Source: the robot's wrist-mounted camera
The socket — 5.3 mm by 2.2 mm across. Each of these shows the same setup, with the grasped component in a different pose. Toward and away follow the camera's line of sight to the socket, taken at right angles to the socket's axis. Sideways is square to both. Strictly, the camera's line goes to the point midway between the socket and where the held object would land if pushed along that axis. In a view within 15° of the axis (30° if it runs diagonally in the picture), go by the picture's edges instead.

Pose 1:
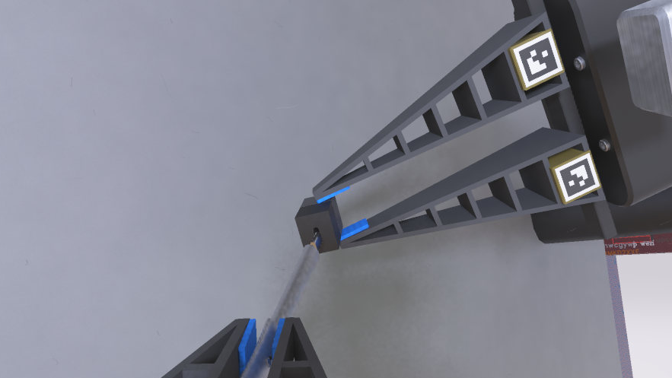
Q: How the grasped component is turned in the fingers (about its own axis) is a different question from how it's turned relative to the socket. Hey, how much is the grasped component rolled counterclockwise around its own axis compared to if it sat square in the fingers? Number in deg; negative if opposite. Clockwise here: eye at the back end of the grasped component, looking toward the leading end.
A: 16

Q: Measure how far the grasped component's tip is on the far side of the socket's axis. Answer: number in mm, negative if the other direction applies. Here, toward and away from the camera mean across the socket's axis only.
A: -1
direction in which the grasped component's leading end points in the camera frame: [0.13, -0.38, 0.92]

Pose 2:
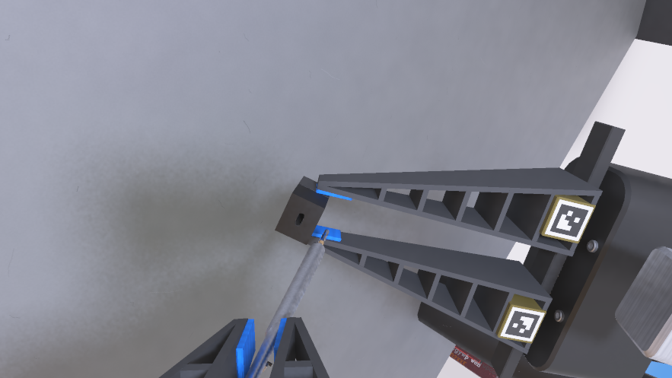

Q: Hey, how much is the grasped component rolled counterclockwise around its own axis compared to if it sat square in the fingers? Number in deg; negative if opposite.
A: -29

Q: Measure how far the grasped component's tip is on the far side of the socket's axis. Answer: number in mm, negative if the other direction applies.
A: 1
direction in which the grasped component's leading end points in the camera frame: [0.18, -0.40, 0.90]

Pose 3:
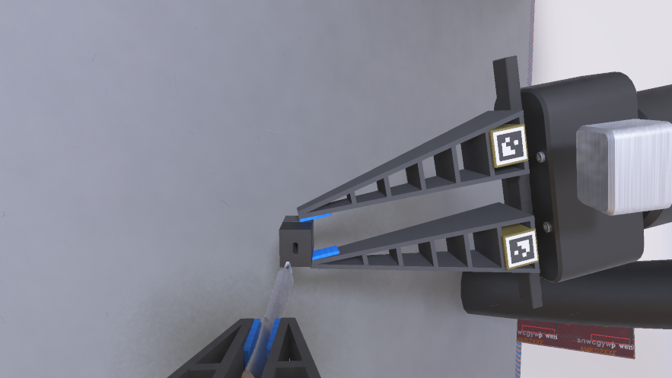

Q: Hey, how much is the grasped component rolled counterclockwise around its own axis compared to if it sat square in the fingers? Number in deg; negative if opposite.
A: 12

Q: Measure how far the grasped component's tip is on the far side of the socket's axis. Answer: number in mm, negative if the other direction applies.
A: 2
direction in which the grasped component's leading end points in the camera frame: [-0.06, -0.16, 0.98]

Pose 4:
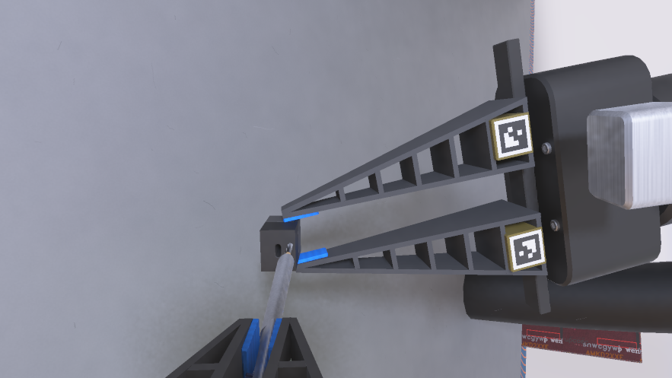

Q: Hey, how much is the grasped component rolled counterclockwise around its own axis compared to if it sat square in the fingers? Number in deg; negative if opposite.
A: -20

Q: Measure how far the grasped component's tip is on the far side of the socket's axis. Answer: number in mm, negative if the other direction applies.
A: -3
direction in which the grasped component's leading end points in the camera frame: [-0.06, -0.30, 0.95]
